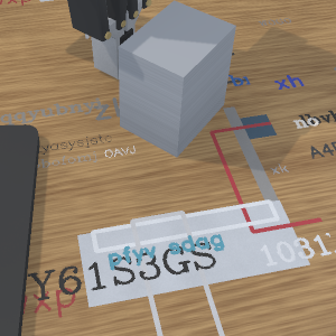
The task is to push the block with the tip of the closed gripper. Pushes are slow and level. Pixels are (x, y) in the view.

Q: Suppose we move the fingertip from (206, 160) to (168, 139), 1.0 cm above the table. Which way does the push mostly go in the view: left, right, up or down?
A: left

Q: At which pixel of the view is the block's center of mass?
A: (175, 78)

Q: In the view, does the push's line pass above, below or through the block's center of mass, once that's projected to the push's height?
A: Below it

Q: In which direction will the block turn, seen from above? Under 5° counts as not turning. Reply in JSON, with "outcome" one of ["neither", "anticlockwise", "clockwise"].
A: {"outcome": "clockwise"}
